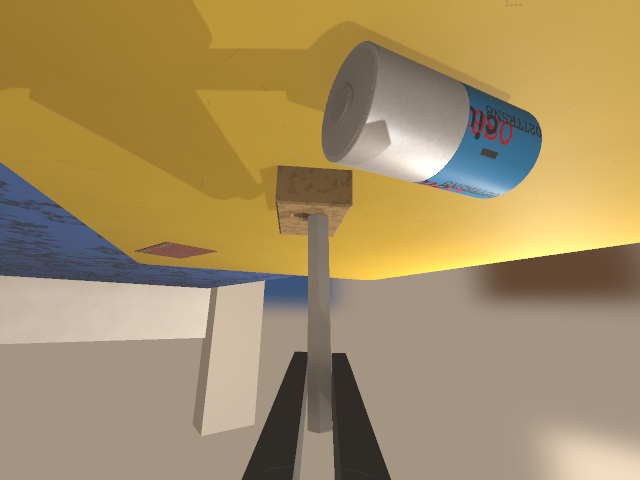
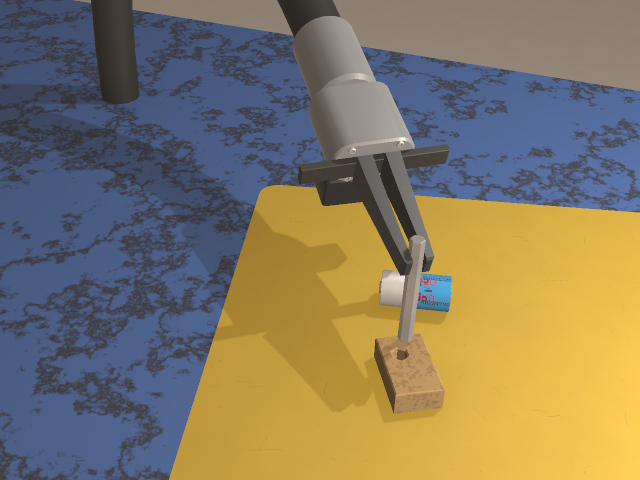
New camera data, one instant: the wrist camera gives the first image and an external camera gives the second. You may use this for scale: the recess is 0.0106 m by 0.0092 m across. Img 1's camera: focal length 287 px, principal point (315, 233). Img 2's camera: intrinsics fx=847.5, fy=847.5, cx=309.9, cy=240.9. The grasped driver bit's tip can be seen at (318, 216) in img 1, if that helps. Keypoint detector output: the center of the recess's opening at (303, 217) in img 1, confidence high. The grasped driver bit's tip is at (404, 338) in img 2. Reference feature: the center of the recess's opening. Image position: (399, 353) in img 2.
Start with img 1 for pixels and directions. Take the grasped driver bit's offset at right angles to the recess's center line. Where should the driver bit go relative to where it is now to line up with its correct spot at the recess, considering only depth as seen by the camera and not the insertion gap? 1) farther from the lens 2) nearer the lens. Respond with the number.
1
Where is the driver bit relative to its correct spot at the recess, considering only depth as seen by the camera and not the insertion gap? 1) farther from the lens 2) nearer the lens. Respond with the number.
2
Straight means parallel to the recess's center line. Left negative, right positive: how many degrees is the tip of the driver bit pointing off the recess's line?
-2°
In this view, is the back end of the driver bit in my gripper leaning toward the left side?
No
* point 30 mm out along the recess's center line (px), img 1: (300, 281)
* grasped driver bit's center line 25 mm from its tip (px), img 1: (318, 274)
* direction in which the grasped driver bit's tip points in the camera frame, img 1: [-0.01, -0.96, 0.28]
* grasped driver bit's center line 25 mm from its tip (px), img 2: (408, 308)
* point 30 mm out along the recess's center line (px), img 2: (403, 319)
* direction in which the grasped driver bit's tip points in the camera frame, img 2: [-0.04, 0.83, 0.56]
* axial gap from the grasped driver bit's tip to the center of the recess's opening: 2.8 mm
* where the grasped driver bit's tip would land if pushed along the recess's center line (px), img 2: (404, 341)
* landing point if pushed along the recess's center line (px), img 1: (318, 210)
